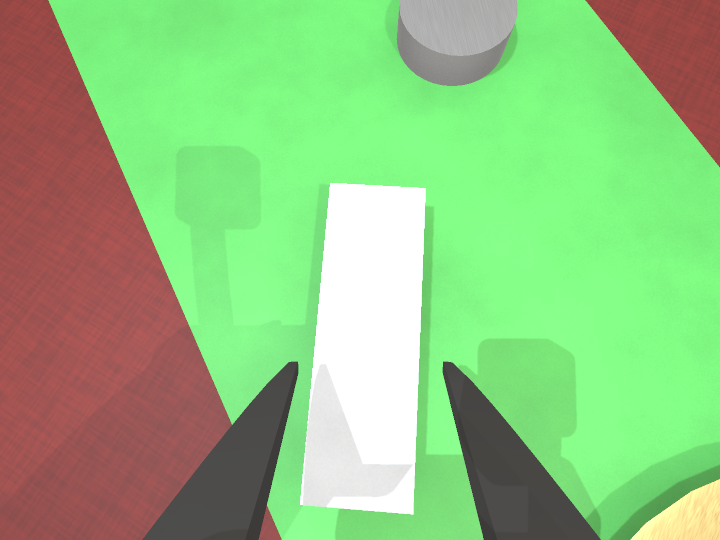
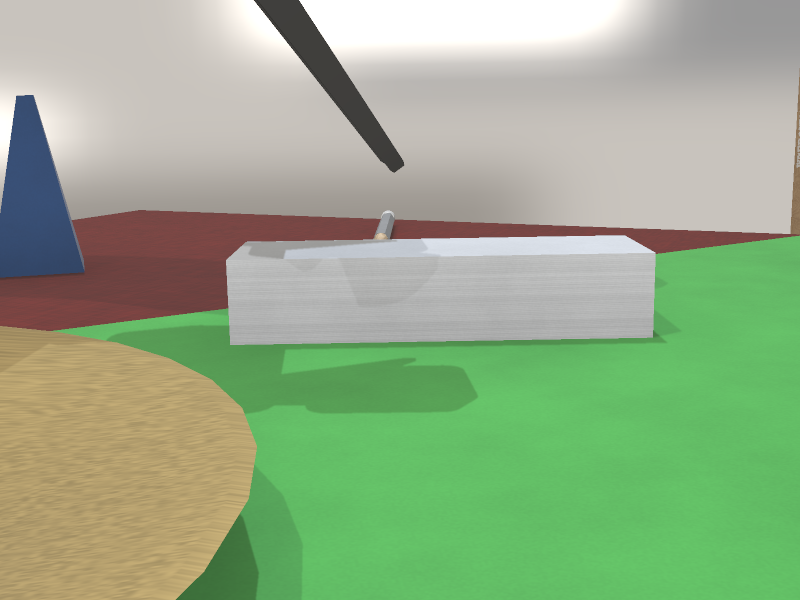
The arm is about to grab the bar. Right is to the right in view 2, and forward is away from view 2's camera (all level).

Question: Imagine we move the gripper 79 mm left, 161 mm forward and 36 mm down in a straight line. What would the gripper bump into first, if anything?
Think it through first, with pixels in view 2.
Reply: Path of the gripper's tip: [393, 164] to [237, 222]
Height above the table: 55 mm to 19 mm
Nothing is in the way.
Answer: Nothing
